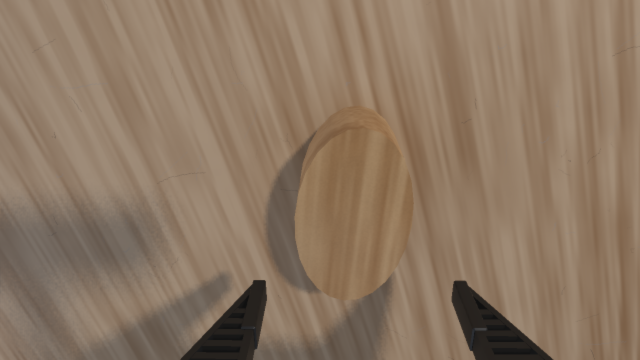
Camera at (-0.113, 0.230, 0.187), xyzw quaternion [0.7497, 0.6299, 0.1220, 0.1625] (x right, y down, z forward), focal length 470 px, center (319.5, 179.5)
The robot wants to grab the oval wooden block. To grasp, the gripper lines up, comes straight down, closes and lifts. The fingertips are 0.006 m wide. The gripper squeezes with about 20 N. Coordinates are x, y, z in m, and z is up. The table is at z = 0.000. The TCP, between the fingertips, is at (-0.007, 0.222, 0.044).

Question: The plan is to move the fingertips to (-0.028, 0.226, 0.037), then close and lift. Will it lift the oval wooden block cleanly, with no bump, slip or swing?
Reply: No.
